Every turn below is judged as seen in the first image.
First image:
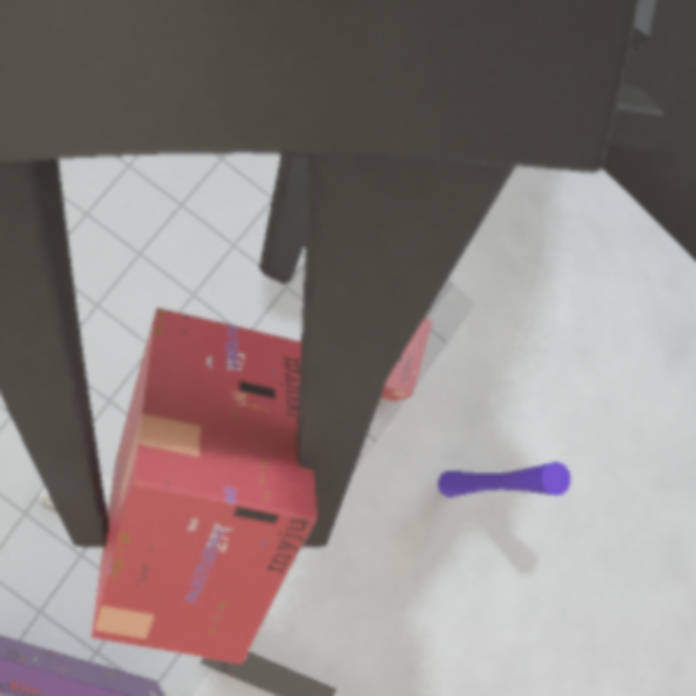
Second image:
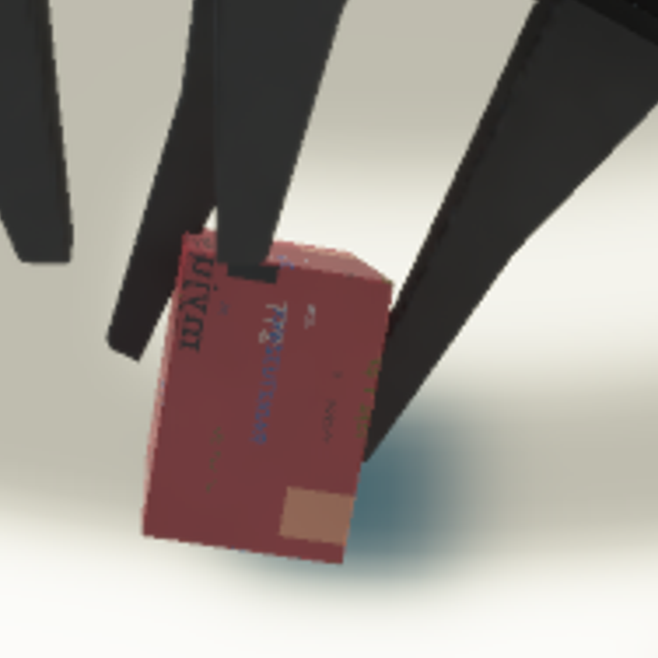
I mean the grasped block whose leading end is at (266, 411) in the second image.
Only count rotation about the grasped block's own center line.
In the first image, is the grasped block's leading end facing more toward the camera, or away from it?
away
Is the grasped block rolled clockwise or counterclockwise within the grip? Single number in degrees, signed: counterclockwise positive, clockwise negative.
-17
